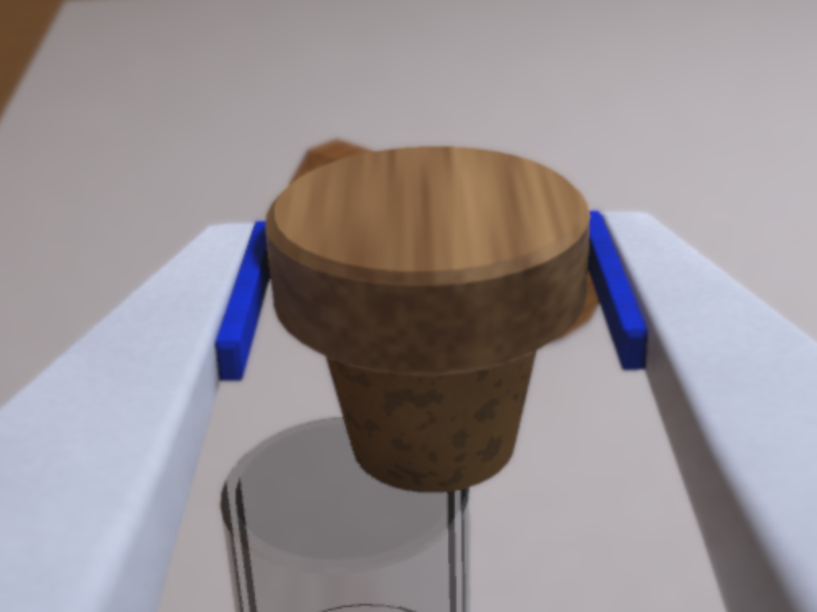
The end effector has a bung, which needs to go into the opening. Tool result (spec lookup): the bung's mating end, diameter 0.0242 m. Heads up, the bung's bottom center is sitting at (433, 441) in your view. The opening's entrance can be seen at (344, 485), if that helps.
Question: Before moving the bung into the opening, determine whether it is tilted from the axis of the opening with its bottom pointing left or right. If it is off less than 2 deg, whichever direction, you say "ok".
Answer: ok
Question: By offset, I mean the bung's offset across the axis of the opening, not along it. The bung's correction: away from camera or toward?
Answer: Toward the camera.
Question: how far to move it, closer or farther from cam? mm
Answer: closer, 5.0 mm
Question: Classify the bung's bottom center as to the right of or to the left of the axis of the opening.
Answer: right
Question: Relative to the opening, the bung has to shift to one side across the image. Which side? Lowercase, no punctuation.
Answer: left
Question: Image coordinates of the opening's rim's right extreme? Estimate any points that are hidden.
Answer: (453, 479)
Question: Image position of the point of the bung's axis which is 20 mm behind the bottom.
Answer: (429, 291)
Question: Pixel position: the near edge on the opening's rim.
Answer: (344, 559)
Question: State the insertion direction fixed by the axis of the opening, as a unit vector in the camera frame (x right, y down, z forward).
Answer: [0.04, 0.89, 0.46]
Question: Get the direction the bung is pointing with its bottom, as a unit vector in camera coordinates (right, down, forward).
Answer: [0.04, 0.89, 0.46]
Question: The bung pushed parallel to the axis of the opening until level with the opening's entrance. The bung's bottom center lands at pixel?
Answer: (433, 453)
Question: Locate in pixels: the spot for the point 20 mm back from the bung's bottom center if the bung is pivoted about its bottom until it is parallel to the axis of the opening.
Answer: (429, 291)
